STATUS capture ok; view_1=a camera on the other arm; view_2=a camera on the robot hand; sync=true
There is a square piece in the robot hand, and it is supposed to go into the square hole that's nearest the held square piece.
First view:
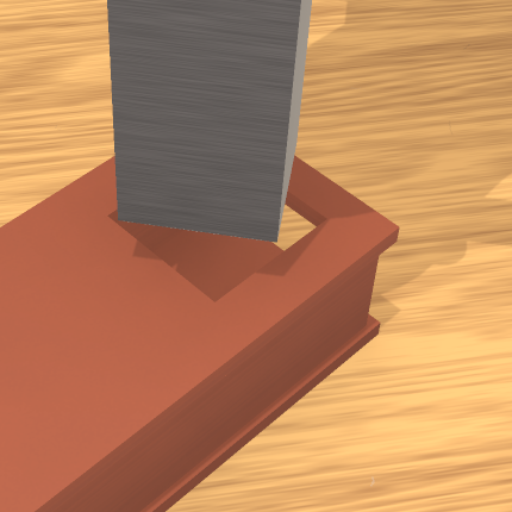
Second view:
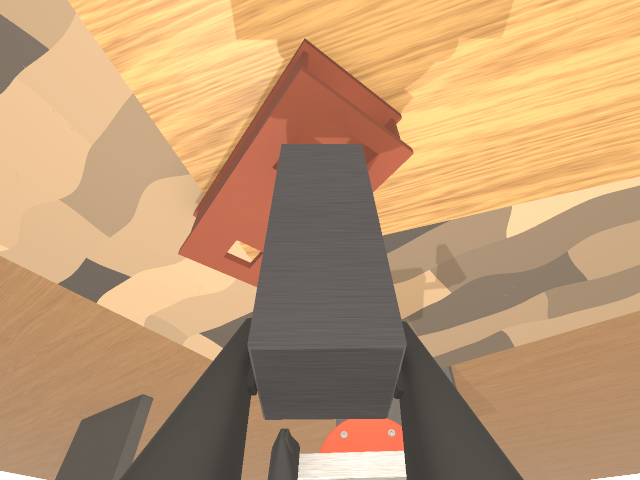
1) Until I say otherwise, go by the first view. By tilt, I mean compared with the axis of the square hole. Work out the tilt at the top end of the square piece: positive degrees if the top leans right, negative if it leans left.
+2°
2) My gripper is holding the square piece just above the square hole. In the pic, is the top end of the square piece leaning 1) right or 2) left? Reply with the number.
1
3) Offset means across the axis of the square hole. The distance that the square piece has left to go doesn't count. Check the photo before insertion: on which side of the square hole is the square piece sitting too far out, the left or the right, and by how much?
The left, 1.5 mm
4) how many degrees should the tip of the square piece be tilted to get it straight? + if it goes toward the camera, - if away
-5°
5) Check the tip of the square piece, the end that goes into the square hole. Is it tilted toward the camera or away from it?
Toward the camera
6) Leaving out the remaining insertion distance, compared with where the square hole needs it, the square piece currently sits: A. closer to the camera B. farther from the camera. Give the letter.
A
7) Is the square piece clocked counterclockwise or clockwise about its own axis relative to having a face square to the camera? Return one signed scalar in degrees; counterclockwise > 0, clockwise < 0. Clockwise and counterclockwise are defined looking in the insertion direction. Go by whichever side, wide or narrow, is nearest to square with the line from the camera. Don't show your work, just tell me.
-9
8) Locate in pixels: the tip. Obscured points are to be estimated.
(210, 183)
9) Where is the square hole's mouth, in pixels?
(217, 217)
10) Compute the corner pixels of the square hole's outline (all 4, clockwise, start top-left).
(107, 215), (219, 142), (327, 218), (214, 302)
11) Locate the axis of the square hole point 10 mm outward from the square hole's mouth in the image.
(217, 187)
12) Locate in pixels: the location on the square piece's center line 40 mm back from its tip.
(216, 28)
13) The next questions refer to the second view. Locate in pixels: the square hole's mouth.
(324, 160)
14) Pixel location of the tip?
(321, 178)
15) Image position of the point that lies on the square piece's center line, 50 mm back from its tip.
(323, 247)
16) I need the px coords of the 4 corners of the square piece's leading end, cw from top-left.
(283, 145), (360, 144), (355, 208), (287, 208)
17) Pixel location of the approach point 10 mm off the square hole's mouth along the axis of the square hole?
(324, 172)
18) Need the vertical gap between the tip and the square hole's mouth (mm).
12.7 mm
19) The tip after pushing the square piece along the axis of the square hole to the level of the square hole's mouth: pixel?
(321, 163)
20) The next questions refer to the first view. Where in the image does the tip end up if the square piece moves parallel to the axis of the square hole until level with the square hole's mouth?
(211, 221)
